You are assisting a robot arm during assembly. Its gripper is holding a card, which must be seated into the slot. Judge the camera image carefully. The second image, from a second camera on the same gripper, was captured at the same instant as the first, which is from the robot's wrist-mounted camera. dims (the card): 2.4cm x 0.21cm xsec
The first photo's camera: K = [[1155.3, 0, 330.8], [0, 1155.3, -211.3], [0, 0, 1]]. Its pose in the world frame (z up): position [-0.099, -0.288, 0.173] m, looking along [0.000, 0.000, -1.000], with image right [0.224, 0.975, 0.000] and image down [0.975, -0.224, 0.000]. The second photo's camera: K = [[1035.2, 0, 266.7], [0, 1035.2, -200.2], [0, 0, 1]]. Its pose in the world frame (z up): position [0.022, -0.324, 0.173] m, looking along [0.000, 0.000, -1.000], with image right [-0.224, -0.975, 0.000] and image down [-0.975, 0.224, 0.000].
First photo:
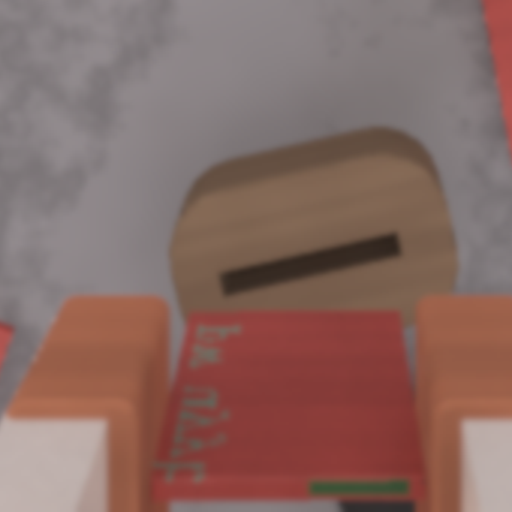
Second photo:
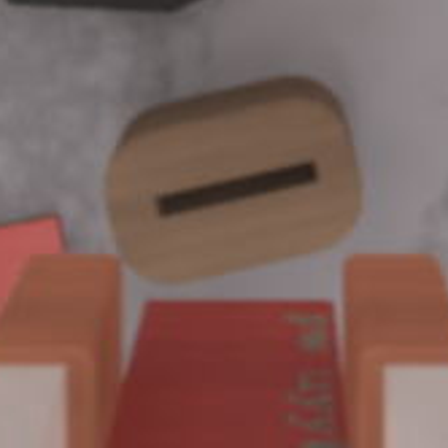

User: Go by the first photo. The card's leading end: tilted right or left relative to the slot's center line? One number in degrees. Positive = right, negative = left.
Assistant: -1
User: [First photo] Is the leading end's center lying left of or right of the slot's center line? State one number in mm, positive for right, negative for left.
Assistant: -1.5
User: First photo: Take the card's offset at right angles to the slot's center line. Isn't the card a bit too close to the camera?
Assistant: Yes
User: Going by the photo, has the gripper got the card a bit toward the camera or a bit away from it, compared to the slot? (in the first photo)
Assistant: A bit toward the camera, 4.8 mm.
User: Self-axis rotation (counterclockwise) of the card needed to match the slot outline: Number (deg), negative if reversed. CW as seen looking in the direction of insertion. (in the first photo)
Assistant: 13
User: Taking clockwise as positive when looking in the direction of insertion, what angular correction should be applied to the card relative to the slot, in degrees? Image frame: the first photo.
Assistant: -13°
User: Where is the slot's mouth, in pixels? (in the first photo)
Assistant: (310, 264)
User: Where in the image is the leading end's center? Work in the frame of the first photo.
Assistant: (295, 318)
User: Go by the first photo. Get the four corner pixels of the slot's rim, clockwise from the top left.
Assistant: (218, 273), (396, 232), (402, 255), (223, 297)
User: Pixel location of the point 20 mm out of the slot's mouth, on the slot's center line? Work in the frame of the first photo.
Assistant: (307, 332)
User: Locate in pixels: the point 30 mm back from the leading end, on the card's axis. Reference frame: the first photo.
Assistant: (289, 476)
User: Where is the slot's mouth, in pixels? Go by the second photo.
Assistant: (236, 189)
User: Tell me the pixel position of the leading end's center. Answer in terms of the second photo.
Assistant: (240, 307)
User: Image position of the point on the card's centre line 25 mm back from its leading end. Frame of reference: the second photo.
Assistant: (230, 424)
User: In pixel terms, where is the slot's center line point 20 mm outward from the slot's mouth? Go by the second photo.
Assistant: (232, 245)
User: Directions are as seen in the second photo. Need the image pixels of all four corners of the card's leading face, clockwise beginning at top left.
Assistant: (146, 298), (334, 299), (334, 316), (146, 314)
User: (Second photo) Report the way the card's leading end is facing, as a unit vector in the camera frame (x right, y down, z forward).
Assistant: [0.01, 0.01, 1.00]
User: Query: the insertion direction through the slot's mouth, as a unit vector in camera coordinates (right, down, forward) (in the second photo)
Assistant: [0.00, 0.00, 1.00]
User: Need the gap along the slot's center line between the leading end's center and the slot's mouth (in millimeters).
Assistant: 27.0 mm
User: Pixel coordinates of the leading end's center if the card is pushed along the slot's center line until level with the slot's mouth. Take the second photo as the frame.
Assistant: (244, 221)
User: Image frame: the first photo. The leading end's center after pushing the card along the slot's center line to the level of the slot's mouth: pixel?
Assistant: (301, 229)
